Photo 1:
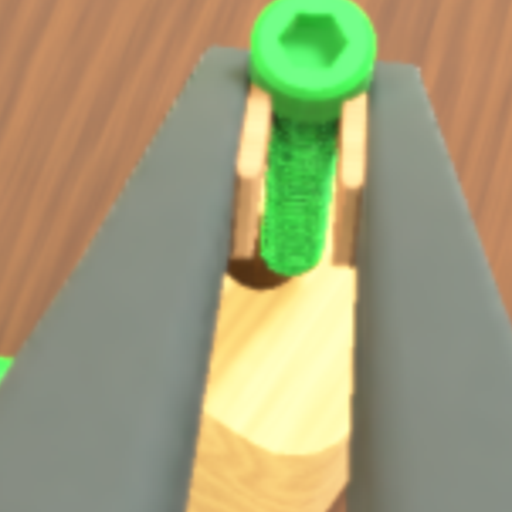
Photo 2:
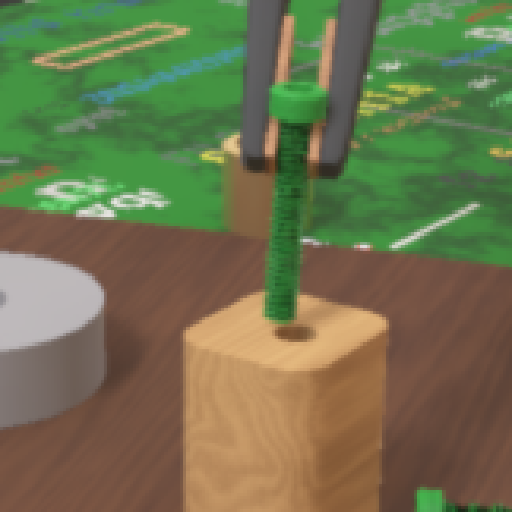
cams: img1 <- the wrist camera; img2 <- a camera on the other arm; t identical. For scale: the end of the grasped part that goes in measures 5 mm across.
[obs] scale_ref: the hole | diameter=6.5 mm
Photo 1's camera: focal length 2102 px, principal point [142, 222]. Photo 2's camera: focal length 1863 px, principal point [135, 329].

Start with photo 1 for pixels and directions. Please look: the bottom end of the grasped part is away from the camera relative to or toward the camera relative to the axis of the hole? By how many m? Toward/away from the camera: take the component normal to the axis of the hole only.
0.0000 m
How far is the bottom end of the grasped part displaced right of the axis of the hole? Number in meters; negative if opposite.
+0.0024
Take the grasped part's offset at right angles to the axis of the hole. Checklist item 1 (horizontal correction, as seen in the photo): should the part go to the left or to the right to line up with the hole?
Left
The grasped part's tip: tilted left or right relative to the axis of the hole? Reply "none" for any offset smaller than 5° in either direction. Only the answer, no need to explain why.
none
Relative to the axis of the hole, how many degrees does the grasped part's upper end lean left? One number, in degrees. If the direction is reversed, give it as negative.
+3
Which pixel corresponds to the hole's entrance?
[260, 252]
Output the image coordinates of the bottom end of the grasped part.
[292, 248]
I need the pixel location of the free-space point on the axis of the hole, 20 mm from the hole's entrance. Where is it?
[283, 143]
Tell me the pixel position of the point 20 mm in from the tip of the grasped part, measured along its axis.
[303, 136]
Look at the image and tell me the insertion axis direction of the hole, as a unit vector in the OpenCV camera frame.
[-0.03, 0.39, 0.92]
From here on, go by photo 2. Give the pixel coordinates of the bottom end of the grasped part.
[279, 317]
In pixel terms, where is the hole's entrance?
[295, 333]
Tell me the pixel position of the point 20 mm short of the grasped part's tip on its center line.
[291, 184]
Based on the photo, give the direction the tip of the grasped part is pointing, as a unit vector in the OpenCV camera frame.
[-0.05, 0.92, 0.39]
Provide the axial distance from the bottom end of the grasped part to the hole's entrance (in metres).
0.0023 m
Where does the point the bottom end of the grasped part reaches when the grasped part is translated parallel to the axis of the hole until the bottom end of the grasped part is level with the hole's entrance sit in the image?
[279, 331]
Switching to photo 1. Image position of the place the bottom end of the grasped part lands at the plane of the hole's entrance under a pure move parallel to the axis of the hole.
[289, 259]
